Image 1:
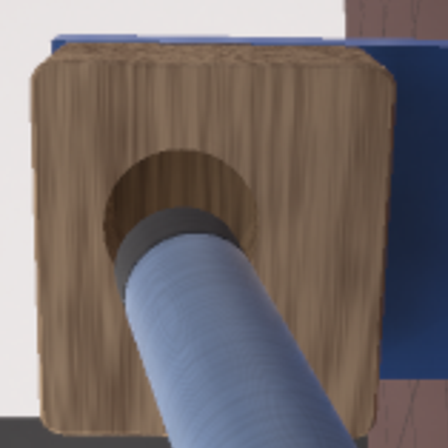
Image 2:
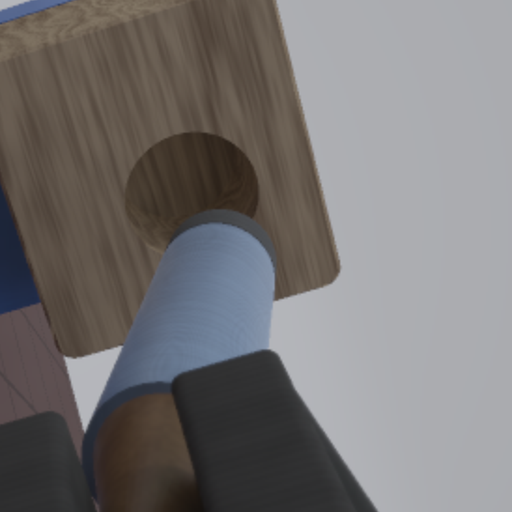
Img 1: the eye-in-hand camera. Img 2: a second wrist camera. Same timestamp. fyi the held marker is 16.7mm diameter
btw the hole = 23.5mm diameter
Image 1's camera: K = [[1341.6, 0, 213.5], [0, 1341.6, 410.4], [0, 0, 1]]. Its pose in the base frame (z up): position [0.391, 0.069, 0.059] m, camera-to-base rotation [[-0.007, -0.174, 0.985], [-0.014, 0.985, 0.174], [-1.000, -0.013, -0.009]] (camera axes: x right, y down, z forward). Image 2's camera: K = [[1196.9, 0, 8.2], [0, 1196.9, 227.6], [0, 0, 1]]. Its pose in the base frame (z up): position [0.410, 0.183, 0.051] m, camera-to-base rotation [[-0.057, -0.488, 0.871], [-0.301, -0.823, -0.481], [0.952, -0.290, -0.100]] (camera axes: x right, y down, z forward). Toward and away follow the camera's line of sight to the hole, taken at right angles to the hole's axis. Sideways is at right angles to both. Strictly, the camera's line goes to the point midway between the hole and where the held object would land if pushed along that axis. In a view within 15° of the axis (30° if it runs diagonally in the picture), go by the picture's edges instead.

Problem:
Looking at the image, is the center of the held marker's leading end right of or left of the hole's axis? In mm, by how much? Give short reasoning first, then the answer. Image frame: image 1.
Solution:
Leading end at (177, 265), hole at (181, 227)
Gap along the axis ≈ 27.9 mm
Pushed straight in, it lands at (181, 220)
Its miss has a component of 0.1 px left
Scale that way ≈ 6.68 px/mm
Offset = 0.1 / 6.68 = 0.0 mm
Answer: 0.0 mm
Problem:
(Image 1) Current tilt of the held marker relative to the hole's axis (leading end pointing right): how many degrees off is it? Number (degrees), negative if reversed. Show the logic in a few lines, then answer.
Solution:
Leading end at (177, 265)
30 mm back along its center line: (225, 371)
If it were straight, that would be at (171, 330)
The difference has a component of 54.1 px right
At about 9.09 px/mm, that's 54.1 / 9.09 = 6.0 mm
Its tail end leans asin(6.0 / 30) = 12° that way, so its leading end points left
Answer: -12
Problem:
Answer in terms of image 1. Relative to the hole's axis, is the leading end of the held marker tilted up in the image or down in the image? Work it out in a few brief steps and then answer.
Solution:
Leading end at (177, 265)
30 mm back along its center line: (225, 371)
If it were straight, that would be at (171, 330)
The difference has a component of 43.5 px down in the image
At about 8.68 px/mm, that's 43.5 / 8.68 = 5.0 mm
Its tail end leans asin(5.0 / 30) = 10° that way, so its leading end points up in the image
Answer: Up
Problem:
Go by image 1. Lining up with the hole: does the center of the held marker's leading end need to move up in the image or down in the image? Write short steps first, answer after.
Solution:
Leading end at (177, 265), hole at (181, 227)
Gap along the axis ≈ 27.9 mm
Pushed straight in, it lands at (181, 220)
Its miss has a component of 7.3 px up in the image
Scale that way ≈ 6.59 px/mm
Offset = 7.3 / 6.59 = 1.1 mm
Answer: Down
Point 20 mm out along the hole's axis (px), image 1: (178, 259)
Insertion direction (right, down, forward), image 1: [0.00, -0.34, 0.94]
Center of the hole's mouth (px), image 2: (191, 196)
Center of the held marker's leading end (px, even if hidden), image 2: (220, 260)
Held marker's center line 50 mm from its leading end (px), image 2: (189, 377)
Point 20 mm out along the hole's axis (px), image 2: (210, 236)
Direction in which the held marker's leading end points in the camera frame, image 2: [0.24, -0.24, 0.94]
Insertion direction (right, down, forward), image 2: [0.00, -0.34, 0.94]
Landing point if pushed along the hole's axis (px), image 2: (193, 202)
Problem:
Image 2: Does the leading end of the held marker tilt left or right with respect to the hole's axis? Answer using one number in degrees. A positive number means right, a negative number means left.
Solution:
10
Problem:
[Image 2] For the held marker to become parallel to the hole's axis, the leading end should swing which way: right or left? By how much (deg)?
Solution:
Left, 10°
